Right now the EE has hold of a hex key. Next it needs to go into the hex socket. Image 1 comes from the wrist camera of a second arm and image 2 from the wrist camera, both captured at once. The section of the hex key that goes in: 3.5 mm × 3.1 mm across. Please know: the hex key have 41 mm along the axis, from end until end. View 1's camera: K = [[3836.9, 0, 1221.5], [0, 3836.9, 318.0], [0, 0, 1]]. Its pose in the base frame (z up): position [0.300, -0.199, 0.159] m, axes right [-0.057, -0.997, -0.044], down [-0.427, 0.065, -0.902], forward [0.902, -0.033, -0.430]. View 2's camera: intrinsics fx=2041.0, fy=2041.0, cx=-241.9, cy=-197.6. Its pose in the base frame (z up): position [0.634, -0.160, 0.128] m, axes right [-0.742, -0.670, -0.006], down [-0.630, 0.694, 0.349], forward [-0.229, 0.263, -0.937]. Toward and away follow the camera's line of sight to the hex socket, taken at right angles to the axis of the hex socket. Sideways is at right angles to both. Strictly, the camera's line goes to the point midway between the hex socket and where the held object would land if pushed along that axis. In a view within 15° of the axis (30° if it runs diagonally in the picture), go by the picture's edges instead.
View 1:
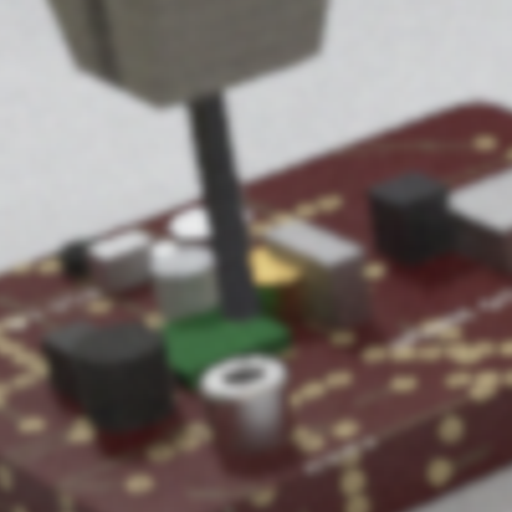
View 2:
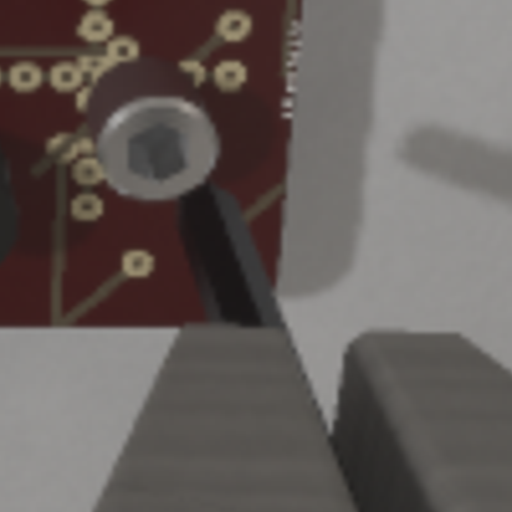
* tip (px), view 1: [242, 316]
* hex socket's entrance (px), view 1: [243, 376]
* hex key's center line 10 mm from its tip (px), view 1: [222, 200]
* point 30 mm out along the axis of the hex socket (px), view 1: [183, 24]
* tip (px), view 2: [204, 208]
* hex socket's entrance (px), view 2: [158, 153]
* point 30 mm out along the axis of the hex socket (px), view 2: [282, 509]
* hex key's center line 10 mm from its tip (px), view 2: [244, 316]
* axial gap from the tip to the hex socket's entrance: 6 mm
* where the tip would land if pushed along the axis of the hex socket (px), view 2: [184, 153]
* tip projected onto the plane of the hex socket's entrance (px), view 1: [253, 381]
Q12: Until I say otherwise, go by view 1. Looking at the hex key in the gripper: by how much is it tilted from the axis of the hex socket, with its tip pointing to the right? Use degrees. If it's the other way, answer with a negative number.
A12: 0
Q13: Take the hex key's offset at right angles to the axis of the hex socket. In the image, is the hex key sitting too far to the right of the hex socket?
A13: Yes
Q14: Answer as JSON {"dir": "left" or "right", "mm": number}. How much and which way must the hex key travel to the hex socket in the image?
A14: {"dir": "left", "mm": 1}
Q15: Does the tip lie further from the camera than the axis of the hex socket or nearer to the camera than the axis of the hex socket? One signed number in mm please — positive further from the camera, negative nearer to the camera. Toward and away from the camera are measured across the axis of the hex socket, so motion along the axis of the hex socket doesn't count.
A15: -1
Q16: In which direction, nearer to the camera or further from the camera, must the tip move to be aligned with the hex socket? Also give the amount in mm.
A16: 1 mm further
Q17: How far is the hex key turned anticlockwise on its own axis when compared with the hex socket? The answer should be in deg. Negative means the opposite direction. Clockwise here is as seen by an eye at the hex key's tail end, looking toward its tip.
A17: -3
